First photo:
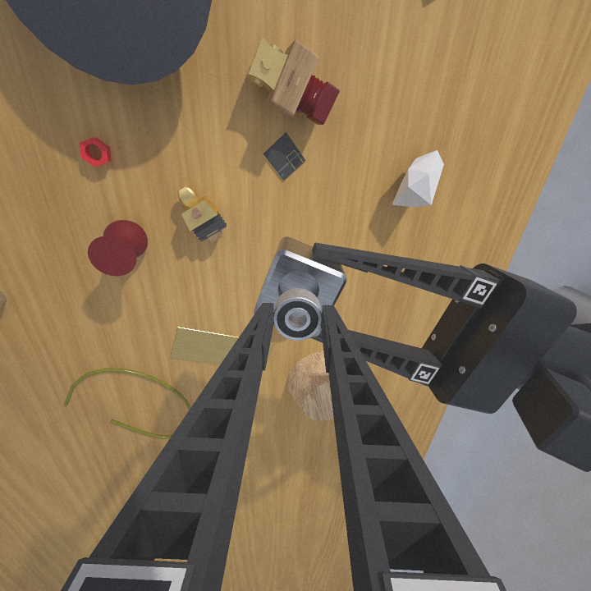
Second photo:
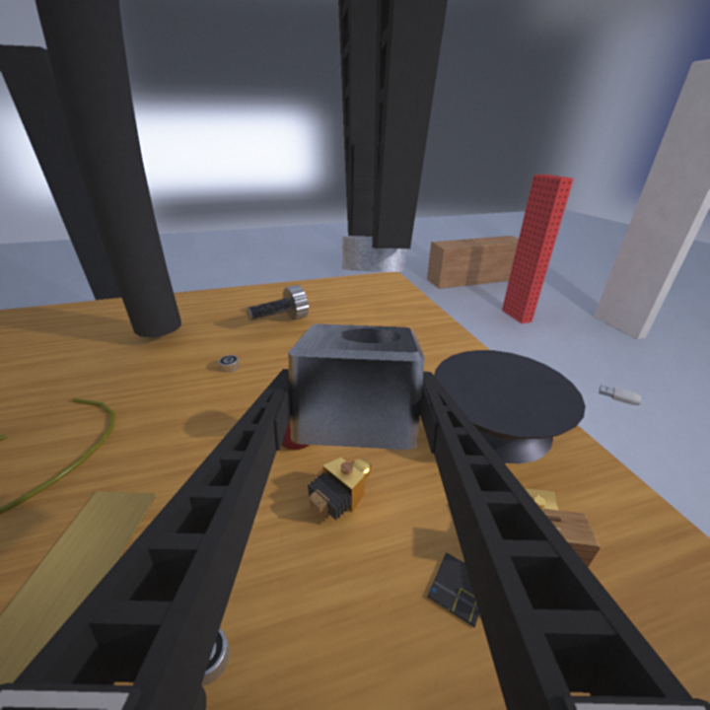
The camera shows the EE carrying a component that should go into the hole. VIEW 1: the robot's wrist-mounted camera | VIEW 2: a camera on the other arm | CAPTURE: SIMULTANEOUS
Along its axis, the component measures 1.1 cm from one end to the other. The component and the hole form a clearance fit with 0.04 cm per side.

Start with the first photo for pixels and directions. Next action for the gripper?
It's lined up and straight, so slide it straight in.
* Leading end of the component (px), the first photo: (297, 309)
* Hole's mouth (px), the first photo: (298, 290)
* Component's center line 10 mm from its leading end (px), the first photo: (297, 319)
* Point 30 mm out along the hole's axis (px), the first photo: (297, 316)
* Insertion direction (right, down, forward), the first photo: [0.02, -0.41, 0.91]
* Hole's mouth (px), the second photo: (370, 335)
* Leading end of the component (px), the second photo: (373, 269)
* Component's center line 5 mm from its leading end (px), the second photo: (373, 254)
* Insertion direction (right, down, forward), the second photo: [-0.02, 0.96, 0.29]
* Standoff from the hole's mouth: 23.6 mm
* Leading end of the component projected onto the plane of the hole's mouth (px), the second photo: (370, 335)
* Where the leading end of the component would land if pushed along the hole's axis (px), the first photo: (298, 290)
